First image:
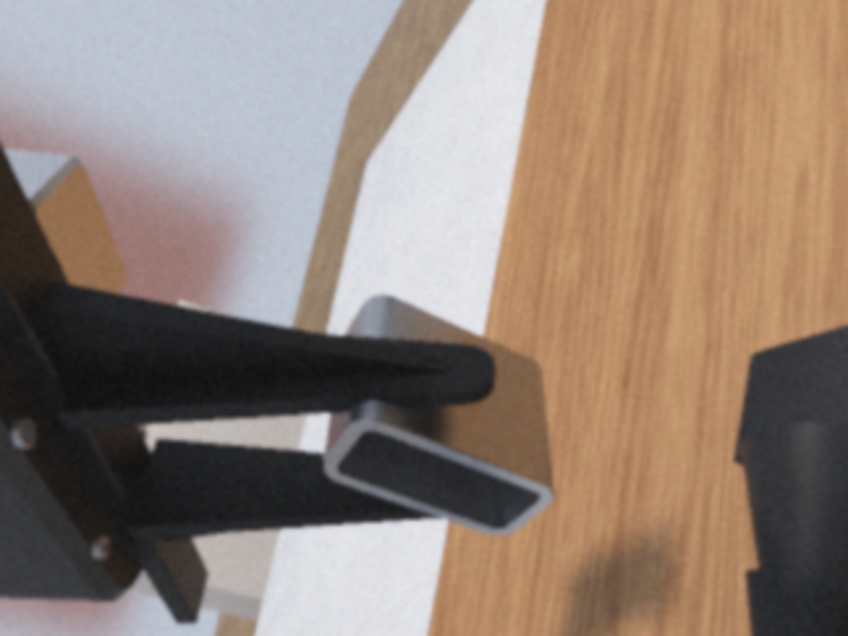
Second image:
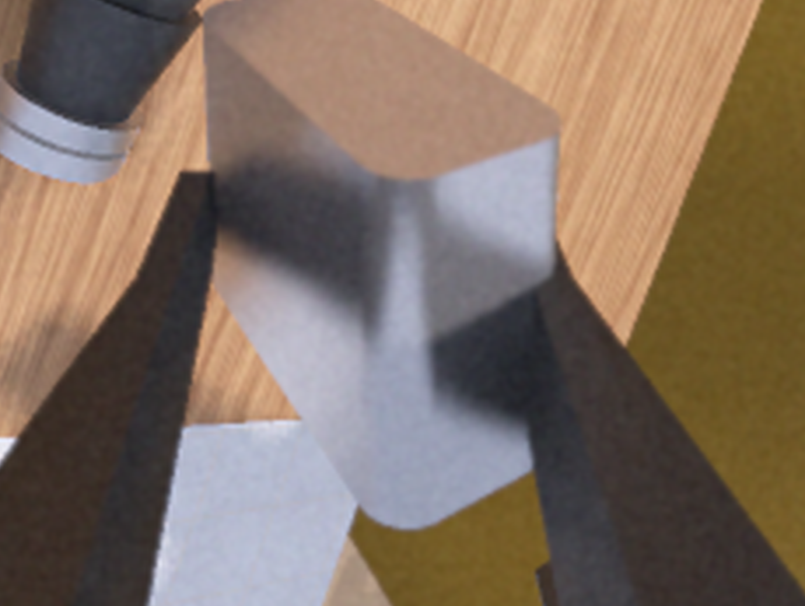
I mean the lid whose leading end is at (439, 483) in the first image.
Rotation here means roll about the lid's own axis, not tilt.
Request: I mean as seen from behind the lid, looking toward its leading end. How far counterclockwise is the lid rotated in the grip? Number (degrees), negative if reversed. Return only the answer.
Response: 30
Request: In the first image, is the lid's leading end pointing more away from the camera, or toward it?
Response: toward
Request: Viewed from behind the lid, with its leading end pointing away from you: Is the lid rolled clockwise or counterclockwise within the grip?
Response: counterclockwise
